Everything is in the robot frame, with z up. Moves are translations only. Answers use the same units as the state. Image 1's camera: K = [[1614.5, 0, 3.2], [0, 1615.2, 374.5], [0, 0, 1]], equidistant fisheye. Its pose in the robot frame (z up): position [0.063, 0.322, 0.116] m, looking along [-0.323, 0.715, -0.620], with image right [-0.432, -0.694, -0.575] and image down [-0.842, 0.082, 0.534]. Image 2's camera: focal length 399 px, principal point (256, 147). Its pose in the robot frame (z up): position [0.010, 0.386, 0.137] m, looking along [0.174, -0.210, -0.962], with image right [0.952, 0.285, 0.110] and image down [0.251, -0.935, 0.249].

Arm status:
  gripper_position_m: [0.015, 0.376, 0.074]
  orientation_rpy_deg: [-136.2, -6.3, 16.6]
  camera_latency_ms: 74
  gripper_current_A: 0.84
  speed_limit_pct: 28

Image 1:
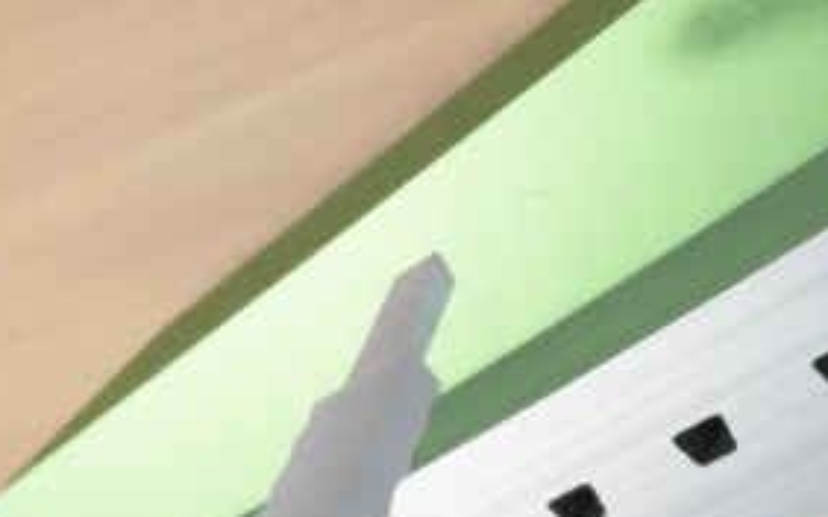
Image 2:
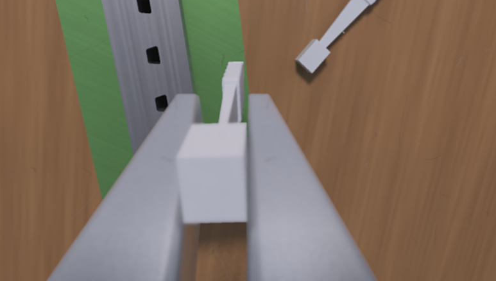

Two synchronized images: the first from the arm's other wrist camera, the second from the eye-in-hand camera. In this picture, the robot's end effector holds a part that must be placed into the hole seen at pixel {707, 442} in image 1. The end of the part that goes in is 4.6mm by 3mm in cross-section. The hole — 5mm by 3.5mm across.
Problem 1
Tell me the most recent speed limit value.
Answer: 28%
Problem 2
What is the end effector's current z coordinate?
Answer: 0.074
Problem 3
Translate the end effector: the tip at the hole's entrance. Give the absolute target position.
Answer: [-0.003, 0.360, 0.070]
